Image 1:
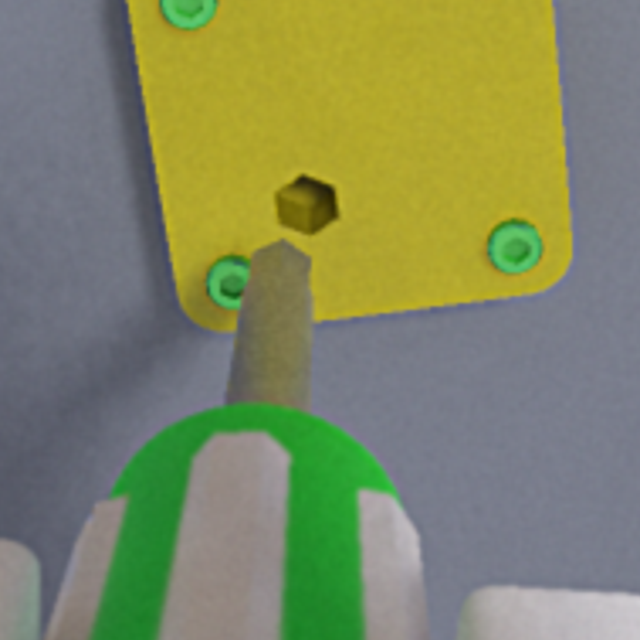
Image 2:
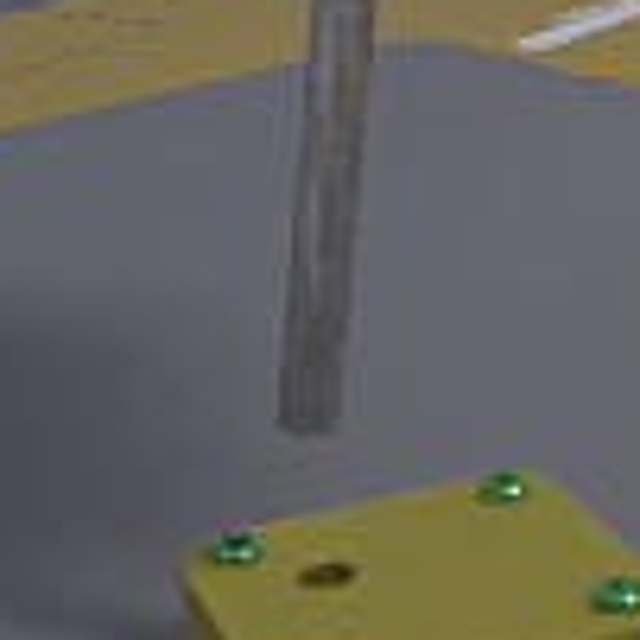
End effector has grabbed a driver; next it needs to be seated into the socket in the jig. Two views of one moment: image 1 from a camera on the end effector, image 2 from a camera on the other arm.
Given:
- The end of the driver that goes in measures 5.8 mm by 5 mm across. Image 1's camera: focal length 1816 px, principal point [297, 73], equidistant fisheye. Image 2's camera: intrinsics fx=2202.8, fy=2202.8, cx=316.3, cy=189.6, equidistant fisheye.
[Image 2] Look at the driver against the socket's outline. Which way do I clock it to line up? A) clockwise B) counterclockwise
B
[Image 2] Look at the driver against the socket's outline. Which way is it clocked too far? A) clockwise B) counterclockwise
A
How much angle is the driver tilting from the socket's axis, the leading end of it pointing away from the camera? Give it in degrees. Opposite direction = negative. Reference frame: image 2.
-3
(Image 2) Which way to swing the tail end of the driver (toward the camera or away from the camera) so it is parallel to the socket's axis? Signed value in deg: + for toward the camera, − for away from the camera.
+3
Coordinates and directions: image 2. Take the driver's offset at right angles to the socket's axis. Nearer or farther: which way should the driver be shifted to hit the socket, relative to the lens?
Nearer
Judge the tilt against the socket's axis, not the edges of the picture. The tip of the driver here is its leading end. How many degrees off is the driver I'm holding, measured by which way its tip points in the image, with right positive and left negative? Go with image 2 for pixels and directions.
-11°
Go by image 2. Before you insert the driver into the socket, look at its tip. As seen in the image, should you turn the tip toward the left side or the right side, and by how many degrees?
The right side, 11 degrees
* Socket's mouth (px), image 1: [306, 207]
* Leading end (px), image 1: [280, 269]
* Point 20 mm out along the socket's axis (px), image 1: [310, 305]
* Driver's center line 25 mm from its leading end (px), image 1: [271, 359]
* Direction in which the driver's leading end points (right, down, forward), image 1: [0.01, -0.15, 0.99]
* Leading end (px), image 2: [307, 429]
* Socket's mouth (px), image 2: [324, 573]
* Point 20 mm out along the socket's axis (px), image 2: [303, 375]
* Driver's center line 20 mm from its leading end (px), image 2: [325, 219]
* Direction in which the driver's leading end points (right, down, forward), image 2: [-0.08, 0.97, 0.23]
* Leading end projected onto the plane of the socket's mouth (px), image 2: [322, 562]
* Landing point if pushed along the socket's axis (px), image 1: [279, 205]
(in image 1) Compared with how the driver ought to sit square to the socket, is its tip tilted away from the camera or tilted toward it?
Away from the camera
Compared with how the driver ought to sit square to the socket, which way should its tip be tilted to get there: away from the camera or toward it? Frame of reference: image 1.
Toward it
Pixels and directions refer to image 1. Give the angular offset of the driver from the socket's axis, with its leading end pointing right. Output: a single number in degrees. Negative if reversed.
+1
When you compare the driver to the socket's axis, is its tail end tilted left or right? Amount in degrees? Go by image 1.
1 degree left
